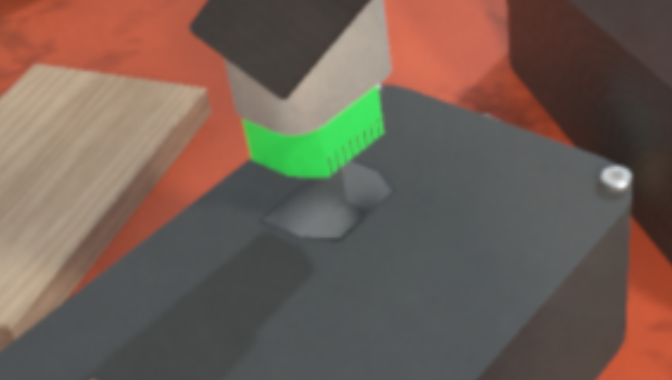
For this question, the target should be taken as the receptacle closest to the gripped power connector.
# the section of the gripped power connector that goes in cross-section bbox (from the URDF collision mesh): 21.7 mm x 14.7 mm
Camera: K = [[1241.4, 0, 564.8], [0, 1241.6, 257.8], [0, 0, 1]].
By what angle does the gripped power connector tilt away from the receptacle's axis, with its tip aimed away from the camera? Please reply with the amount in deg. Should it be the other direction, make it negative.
0
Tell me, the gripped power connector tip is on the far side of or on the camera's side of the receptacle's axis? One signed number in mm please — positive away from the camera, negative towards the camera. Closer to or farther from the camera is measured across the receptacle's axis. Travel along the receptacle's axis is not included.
-0.1
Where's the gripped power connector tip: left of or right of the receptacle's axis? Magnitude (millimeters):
0.0 mm
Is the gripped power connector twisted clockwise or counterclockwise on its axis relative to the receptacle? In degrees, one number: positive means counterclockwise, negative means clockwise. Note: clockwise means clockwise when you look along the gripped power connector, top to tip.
-1
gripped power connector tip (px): (324, 142)
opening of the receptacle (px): (334, 200)
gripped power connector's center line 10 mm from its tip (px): (316, 95)
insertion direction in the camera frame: [0.01, 0.74, 0.67]
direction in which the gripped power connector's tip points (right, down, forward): [0.01, 0.74, 0.67]
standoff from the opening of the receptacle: 13.5 mm
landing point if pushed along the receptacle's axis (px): (334, 200)
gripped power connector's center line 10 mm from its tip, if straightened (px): (316, 95)
